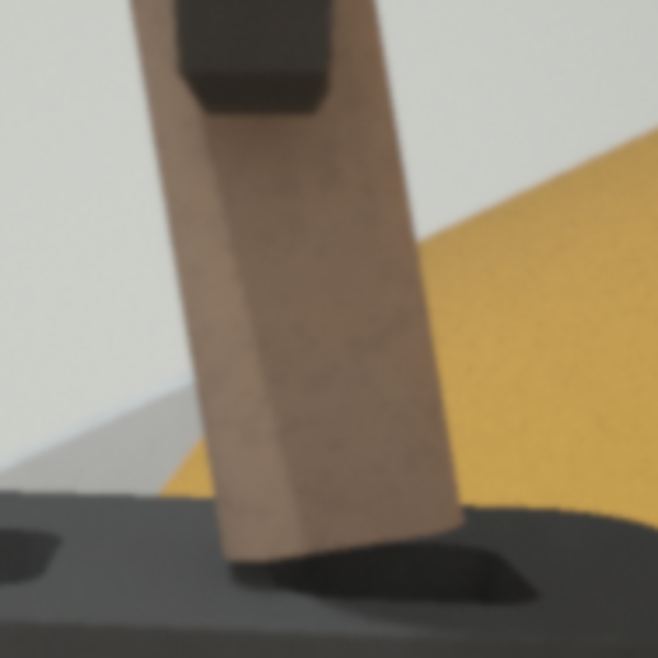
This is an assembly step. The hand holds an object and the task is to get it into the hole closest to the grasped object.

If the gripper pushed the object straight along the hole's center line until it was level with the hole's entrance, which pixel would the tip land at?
x=333, y=567
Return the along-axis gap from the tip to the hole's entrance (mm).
2.6 mm
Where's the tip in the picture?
x=334, y=521
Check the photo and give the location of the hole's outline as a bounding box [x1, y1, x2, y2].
[263, 537, 555, 607]
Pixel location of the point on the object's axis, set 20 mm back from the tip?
x=275, y=174
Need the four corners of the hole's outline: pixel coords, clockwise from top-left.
x=263, y=537, x=490, y=544, x=555, y=607, x=275, y=597
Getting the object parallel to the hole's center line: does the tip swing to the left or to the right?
Left
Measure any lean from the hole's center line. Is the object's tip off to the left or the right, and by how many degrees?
The right, 10.8°
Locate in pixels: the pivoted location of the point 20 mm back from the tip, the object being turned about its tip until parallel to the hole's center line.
x=343, y=168
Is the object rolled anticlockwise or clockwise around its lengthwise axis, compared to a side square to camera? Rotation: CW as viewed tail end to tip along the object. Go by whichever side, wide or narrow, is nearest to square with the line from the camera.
Anticlockwise
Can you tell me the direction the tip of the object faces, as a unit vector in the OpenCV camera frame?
[0.17, 0.99, 0.02]
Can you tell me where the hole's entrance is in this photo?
x=393, y=568
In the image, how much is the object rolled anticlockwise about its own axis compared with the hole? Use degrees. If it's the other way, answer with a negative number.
0.0
